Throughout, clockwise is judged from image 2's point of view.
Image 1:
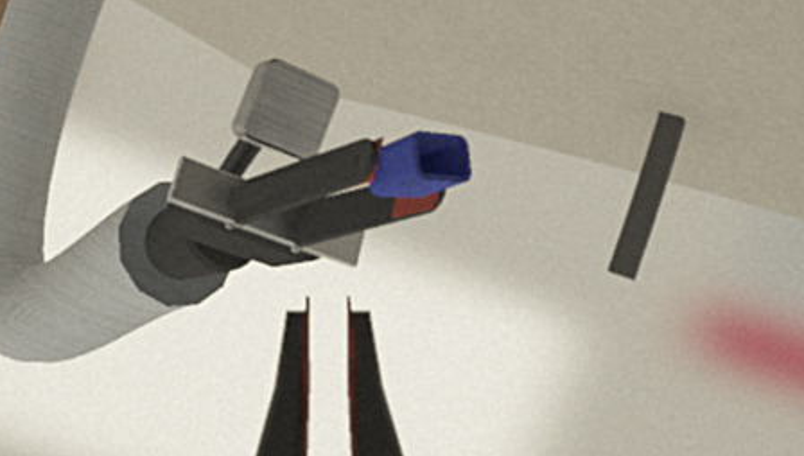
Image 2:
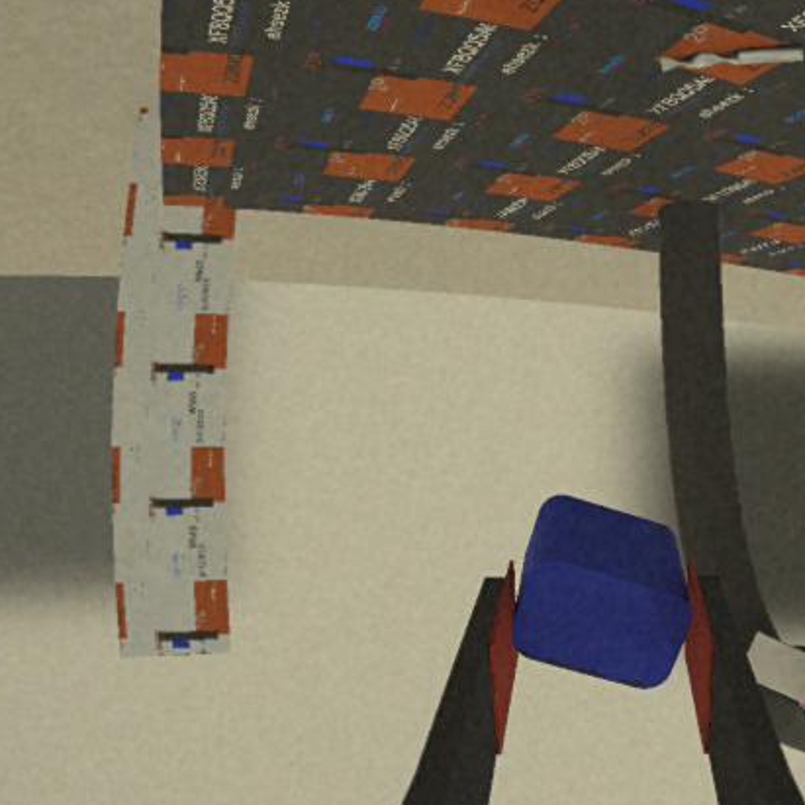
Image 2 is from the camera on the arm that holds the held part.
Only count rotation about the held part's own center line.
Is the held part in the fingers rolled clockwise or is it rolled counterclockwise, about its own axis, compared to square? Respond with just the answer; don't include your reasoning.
Clockwise

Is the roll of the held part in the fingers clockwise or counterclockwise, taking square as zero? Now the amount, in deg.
Clockwise, 18 degrees
